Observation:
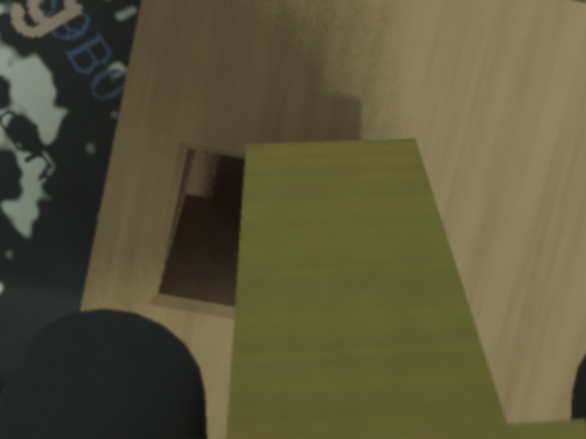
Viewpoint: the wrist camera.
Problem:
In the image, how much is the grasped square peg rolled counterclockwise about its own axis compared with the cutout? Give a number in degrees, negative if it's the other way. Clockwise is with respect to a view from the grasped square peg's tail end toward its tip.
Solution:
+13
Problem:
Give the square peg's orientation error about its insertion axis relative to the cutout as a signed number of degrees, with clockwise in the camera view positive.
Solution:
-13°
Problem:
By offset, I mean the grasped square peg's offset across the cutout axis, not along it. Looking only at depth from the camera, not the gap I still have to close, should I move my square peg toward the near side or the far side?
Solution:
Toward the far side.
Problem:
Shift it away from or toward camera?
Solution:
Away
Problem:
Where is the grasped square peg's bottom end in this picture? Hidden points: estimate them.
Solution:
(331, 215)
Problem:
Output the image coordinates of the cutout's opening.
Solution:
(250, 239)
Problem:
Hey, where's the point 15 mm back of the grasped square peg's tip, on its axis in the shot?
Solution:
(341, 303)
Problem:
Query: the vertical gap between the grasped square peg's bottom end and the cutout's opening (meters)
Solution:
0.0071
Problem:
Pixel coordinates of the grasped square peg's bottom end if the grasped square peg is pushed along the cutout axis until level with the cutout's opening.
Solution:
(331, 182)
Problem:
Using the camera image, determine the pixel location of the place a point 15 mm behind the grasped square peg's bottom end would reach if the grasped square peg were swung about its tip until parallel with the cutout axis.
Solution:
(333, 303)
